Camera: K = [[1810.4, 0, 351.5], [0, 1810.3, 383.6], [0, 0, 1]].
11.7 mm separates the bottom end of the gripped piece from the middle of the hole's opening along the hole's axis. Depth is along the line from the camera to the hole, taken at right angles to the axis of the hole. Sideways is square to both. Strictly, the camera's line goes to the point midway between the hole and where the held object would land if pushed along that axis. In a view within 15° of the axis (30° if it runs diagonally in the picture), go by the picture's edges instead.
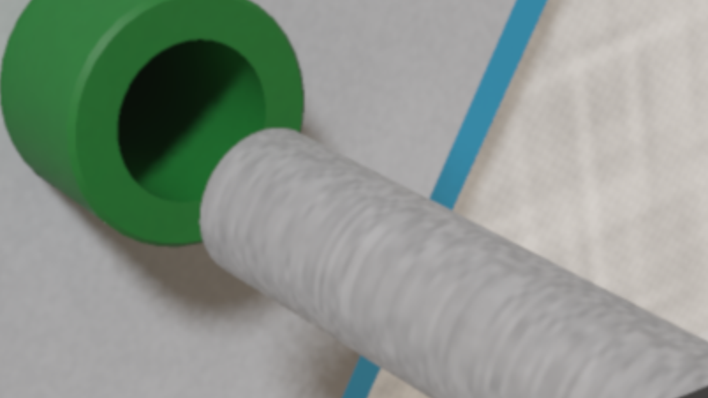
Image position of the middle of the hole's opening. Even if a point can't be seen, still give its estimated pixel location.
[193, 122]
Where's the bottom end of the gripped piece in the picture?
[265, 203]
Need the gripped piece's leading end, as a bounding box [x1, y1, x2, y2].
[200, 128, 326, 275]
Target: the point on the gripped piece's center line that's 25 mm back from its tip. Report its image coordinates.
[539, 358]
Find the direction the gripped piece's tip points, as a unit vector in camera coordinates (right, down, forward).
[-0.61, -0.40, 0.68]
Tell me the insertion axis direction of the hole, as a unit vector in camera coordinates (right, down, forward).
[-0.53, -0.37, 0.76]
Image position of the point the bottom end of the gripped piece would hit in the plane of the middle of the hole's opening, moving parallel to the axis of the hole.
[179, 151]
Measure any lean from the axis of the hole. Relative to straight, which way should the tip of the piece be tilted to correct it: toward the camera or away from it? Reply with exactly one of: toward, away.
away
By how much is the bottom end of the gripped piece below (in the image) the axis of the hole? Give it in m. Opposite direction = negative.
0.002
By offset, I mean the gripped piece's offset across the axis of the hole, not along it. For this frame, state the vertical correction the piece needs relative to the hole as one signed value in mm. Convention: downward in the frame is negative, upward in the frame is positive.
+2 mm
